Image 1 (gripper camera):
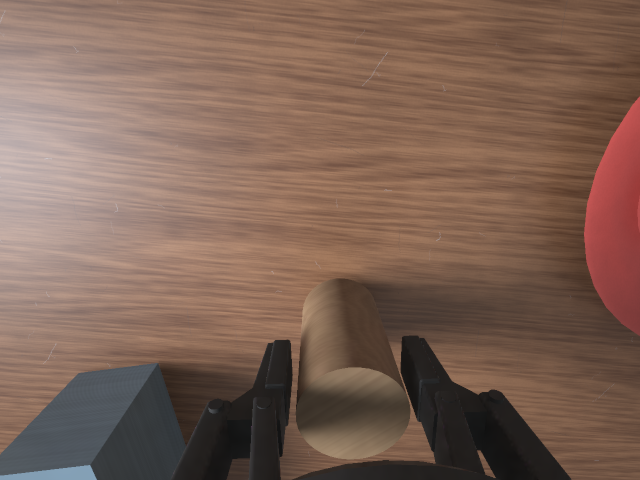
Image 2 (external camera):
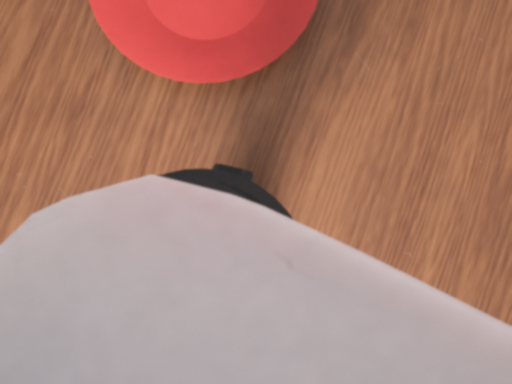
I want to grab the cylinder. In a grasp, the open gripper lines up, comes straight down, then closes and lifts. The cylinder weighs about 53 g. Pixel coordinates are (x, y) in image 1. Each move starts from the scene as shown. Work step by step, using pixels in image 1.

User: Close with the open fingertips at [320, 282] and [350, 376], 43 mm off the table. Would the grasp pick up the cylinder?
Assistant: Way in: a finger hits the cylinder at [382, 426].
Answer: No.

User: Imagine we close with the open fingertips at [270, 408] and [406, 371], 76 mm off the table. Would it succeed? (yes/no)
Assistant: Way in: clear.
Between the pads: nothing. They close 4 mm short of it.
Answer: no
